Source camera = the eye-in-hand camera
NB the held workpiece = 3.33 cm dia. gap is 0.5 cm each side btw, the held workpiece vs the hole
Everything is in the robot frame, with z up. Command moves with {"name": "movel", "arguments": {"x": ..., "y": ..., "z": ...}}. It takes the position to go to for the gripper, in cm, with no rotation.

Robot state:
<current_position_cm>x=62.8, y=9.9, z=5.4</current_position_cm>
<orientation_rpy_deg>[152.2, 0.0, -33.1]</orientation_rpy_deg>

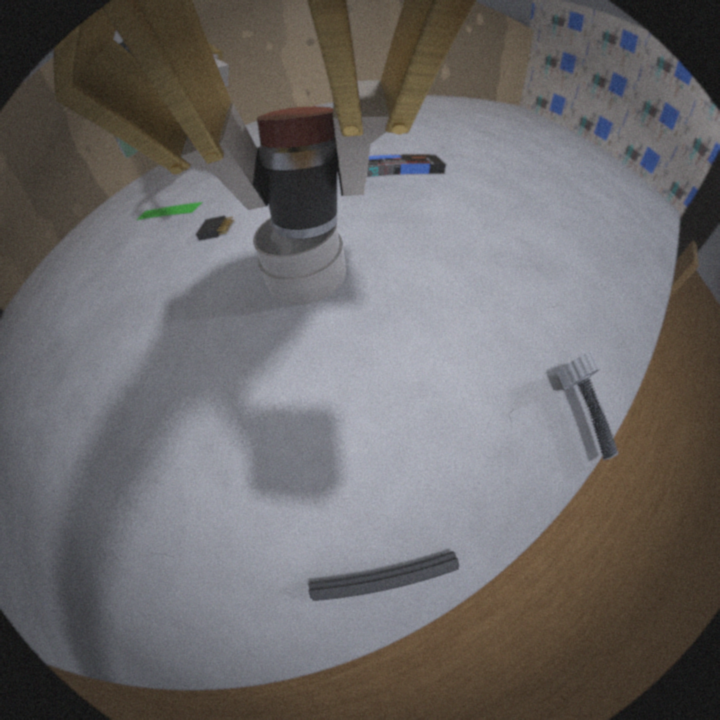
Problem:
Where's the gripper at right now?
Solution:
x=62.8, y=9.9, z=5.4
